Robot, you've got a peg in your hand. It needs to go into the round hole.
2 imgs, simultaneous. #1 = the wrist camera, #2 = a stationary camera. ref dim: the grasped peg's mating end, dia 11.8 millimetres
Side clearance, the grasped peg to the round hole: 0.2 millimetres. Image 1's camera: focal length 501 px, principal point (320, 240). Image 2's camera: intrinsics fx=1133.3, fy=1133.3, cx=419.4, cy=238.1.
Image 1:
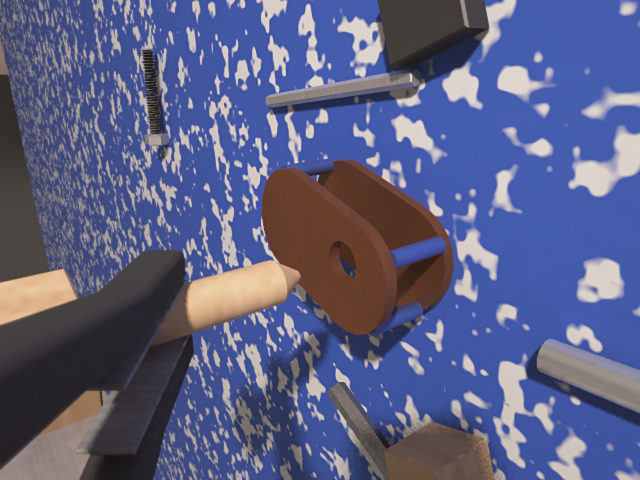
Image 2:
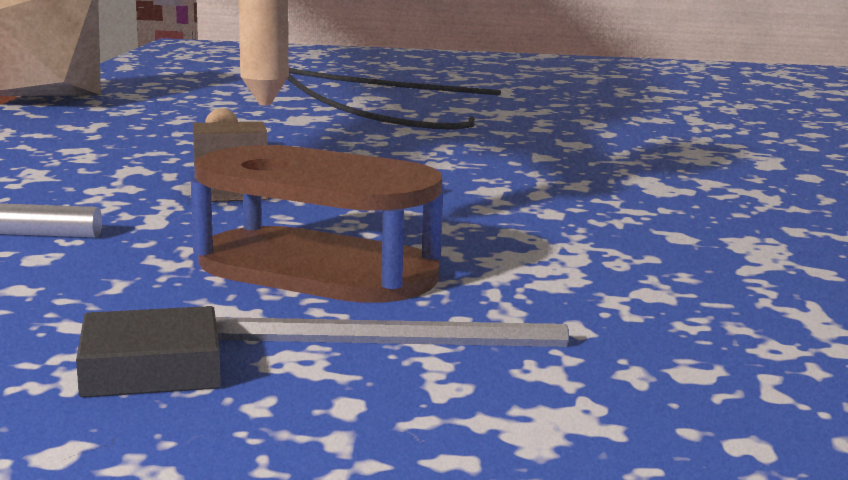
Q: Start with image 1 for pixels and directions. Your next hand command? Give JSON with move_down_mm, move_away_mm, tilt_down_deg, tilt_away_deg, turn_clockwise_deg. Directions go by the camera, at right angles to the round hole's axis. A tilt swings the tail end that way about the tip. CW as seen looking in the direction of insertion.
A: {"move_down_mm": -0.1, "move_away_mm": -0.2, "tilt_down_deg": 0, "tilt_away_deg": 0, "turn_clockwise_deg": 0}
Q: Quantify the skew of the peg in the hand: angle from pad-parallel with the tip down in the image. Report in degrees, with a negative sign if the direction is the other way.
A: 0
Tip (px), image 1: (297, 275)
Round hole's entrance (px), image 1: (342, 261)
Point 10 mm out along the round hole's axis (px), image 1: (313, 270)
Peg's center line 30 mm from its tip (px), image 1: (191, 307)
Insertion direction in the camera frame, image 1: [0.80, -0.21, 0.56]
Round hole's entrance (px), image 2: (265, 164)
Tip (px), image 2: (265, 104)
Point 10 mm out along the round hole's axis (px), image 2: (264, 125)
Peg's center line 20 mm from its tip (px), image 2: (263, 22)
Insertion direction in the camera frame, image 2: [-0.03, 0.95, 0.30]
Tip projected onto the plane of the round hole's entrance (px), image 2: (266, 164)
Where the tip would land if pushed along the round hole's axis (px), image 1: (341, 262)
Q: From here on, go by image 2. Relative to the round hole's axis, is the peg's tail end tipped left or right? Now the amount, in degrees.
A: 0°
